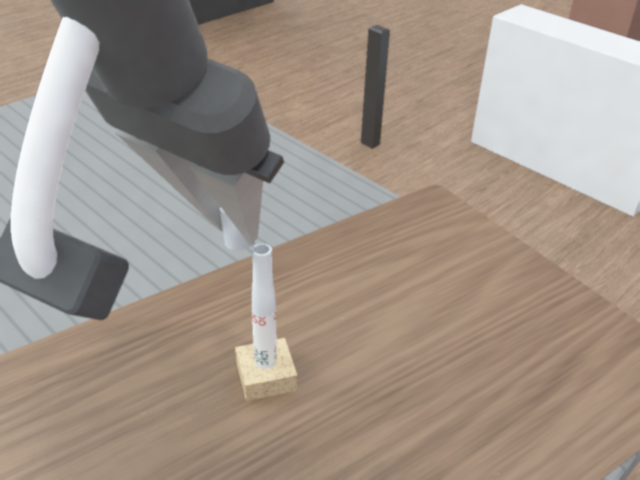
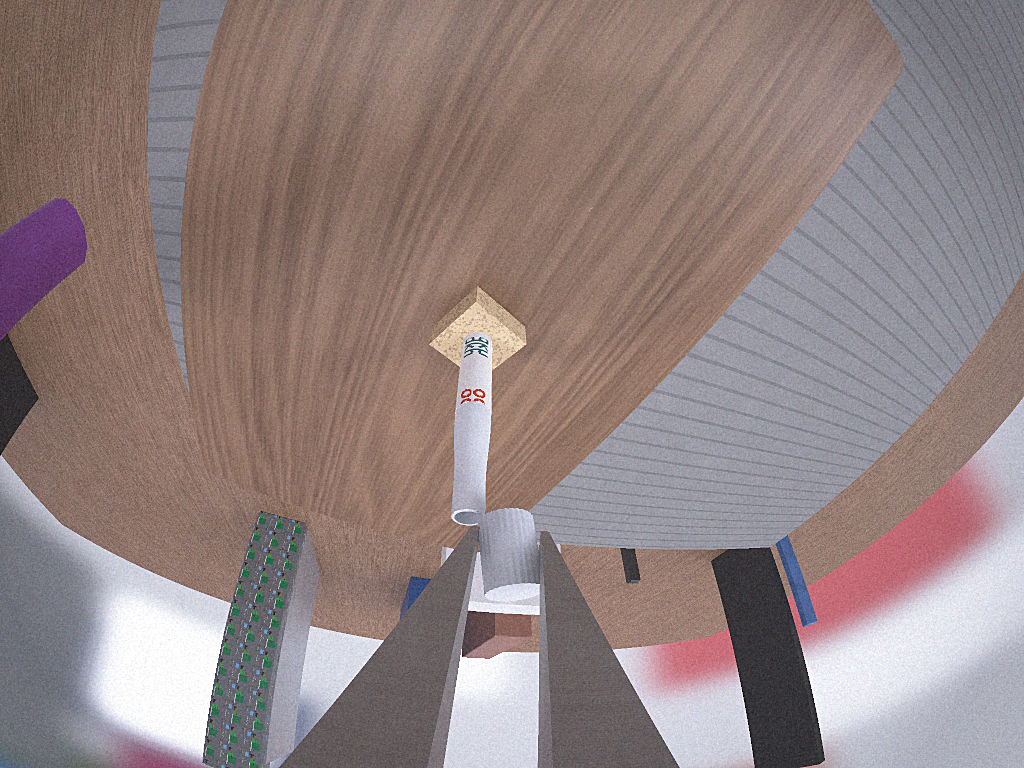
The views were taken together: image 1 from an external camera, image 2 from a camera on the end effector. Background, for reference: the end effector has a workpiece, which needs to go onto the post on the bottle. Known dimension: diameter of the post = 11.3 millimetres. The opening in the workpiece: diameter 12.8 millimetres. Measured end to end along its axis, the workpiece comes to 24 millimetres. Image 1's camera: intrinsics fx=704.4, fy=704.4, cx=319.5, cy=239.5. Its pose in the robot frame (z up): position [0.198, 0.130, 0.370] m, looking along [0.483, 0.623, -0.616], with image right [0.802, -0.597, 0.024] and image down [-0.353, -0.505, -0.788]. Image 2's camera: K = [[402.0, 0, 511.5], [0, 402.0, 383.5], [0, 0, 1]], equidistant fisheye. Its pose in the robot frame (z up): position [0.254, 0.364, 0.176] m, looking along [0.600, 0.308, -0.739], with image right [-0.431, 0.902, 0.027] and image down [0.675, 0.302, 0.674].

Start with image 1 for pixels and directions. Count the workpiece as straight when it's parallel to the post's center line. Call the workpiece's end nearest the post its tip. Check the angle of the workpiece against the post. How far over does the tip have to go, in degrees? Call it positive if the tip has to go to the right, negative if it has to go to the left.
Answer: -4°
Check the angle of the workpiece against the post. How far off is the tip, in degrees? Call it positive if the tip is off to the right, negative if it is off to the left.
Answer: +4°
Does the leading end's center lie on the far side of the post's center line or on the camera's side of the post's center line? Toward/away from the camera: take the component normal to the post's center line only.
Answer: far side
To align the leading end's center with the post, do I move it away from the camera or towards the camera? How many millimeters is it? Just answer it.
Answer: towards, 3.9 mm
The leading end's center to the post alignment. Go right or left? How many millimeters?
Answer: right, 12.2 mm
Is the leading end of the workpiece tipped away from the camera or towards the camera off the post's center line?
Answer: towards
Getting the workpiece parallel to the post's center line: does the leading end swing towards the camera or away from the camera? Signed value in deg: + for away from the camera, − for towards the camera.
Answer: 4
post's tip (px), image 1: [261, 249]
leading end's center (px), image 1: [240, 241]
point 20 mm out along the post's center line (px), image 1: [260, 221]
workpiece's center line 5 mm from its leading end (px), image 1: [239, 234]
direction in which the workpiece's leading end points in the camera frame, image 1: [0.05, 0.83, 0.56]
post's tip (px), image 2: [468, 518]
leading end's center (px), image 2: [505, 521]
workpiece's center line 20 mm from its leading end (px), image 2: [513, 579]
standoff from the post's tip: 3.3 mm
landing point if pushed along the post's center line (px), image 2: [505, 512]
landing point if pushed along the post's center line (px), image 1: [240, 246]
